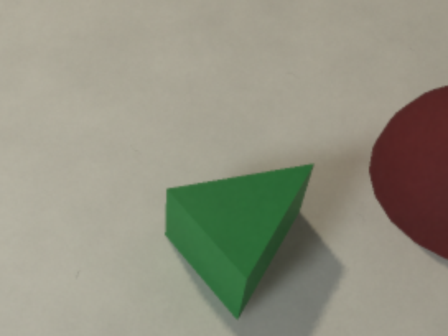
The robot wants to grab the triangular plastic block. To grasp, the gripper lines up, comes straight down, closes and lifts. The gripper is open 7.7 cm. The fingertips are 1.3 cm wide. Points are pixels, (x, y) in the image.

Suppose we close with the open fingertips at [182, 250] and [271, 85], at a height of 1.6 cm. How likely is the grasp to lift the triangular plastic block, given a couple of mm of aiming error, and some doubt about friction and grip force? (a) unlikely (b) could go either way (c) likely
b
